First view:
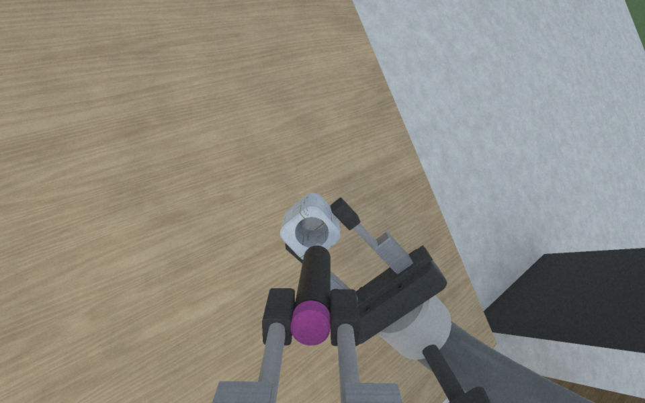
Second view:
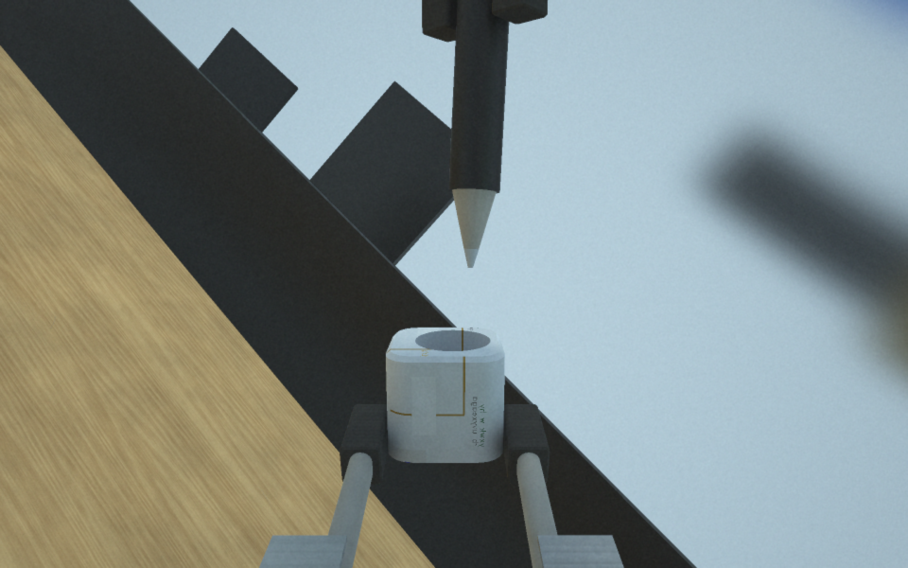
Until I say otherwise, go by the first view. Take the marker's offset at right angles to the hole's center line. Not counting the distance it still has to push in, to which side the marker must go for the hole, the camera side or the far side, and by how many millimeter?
To the far side, 2.8 mm.

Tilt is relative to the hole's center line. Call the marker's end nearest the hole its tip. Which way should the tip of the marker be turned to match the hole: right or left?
Left

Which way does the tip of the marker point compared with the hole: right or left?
Right

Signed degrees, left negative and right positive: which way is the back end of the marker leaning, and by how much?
-2°

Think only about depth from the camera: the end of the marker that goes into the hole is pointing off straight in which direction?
Away from the camera

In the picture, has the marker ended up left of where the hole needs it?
No

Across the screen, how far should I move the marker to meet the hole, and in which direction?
4.6 mm to the left
